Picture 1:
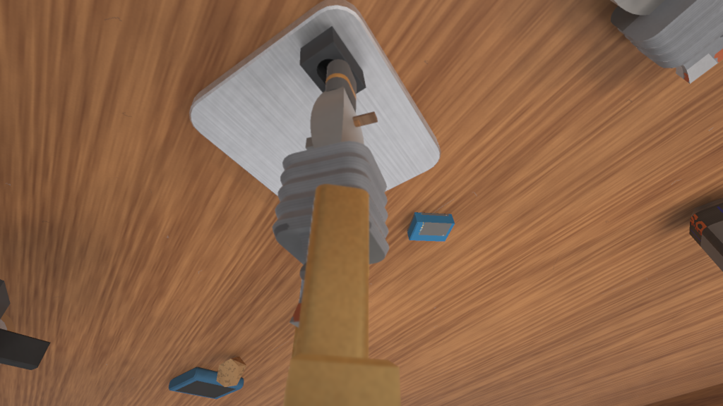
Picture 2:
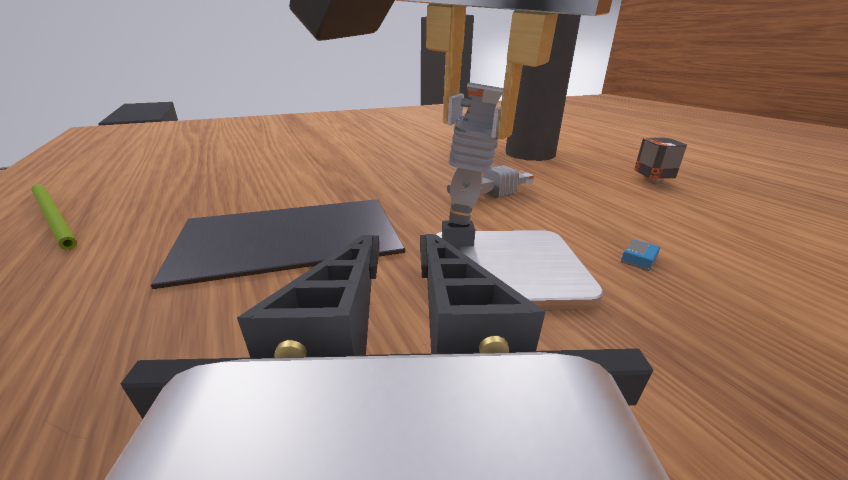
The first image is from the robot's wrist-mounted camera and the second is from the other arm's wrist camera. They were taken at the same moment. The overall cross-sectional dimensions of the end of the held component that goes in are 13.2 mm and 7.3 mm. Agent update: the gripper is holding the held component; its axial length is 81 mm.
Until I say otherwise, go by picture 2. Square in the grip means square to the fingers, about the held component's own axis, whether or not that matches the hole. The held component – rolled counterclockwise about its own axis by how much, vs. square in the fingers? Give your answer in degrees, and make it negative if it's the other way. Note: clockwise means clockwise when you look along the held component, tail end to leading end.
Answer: 30

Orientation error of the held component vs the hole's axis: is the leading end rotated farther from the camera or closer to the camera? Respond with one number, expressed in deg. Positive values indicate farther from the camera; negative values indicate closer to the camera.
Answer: 9

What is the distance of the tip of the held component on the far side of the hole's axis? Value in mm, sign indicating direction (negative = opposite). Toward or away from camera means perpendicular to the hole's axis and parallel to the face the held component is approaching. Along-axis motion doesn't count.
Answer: 2.8

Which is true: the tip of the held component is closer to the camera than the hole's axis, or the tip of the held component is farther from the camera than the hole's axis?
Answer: Farther

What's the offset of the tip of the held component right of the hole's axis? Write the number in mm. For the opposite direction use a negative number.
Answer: 0.1

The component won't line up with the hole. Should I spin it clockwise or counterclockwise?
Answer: Spin it 13° counterclockwise.

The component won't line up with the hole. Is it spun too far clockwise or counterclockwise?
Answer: It's spun 13° too far clockwise.

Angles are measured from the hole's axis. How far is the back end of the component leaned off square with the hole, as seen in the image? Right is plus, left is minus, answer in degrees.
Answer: 6°

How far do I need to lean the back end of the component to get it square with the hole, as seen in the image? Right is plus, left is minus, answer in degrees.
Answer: -6°
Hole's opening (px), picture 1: (334, 77)
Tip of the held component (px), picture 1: (342, 75)
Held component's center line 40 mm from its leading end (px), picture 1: (336, 174)
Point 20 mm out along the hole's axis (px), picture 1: (337, 111)
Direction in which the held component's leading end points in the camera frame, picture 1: [0.01, -0.84, 0.55]
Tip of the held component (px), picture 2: (458, 221)
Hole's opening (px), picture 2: (458, 224)
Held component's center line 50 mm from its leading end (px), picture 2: (474, 145)
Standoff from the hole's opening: 1.2 mm
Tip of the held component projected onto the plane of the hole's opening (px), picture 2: (458, 222)
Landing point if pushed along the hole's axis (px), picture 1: (341, 74)

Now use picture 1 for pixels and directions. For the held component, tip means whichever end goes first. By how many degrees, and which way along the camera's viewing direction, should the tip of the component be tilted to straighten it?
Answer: 9° away from the camera

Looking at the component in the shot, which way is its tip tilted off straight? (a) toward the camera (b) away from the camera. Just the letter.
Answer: a
